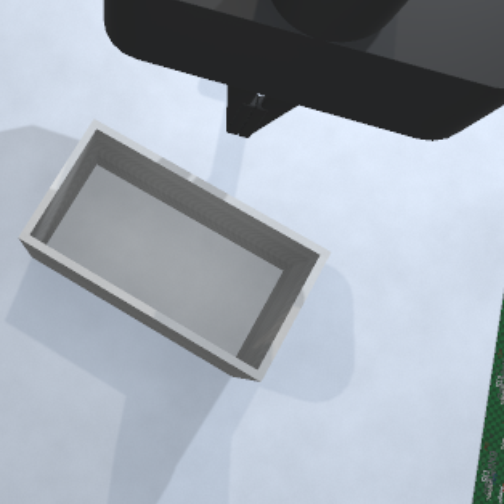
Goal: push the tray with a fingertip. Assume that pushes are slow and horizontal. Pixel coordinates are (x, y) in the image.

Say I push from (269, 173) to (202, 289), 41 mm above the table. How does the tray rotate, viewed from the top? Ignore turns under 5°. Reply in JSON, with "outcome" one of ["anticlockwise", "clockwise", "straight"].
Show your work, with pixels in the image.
In the image, it goes mostly down.
The center of mass is at (165, 256). Projected to the push's height, it's at (170, 249).
The push's line passes right of the center of mass.
Pushing down, right of the center of mass, turns it clockwise.
Answer: {"outcome": "clockwise"}
